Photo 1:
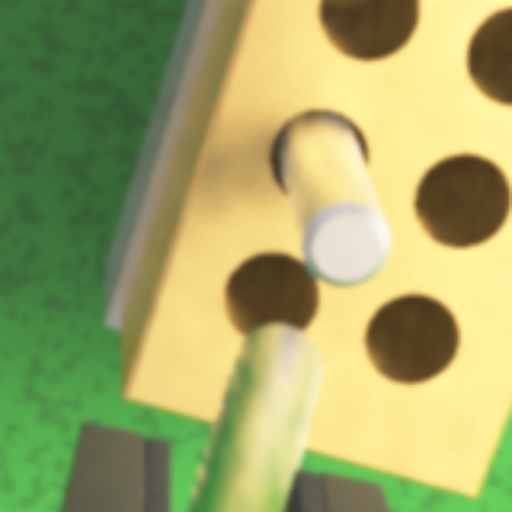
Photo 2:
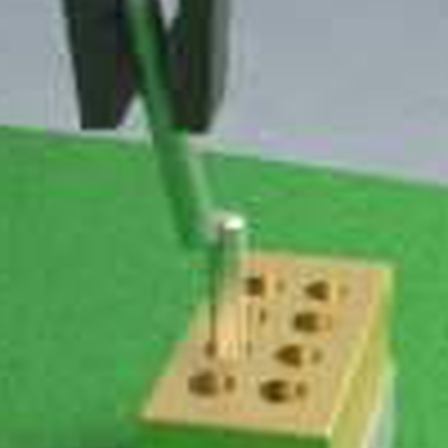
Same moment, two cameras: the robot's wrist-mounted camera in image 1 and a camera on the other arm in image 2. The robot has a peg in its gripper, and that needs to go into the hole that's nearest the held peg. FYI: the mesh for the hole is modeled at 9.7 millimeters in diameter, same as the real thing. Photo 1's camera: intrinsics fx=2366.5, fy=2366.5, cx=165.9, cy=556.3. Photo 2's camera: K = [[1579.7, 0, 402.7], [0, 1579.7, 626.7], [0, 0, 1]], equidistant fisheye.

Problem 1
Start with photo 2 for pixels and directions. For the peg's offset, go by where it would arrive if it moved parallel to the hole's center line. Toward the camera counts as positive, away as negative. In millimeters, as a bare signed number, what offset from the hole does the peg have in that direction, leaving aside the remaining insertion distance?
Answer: -3.9

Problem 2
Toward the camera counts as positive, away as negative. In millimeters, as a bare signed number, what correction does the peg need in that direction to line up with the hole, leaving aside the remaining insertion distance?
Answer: 3.9

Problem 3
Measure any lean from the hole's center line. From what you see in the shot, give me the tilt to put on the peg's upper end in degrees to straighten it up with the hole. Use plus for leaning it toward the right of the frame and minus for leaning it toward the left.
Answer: 10.4°

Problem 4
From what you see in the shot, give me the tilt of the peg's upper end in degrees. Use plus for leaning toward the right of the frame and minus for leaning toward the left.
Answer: -10.4°

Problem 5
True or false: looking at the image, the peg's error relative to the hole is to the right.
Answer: False

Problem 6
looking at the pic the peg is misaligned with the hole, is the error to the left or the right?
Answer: to the left

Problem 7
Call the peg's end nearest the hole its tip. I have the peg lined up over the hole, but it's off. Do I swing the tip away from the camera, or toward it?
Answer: Toward the camera.

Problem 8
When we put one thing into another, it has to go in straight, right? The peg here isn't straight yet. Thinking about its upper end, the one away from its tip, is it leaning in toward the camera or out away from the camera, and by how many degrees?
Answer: In toward the camera, 8.4 degrees.
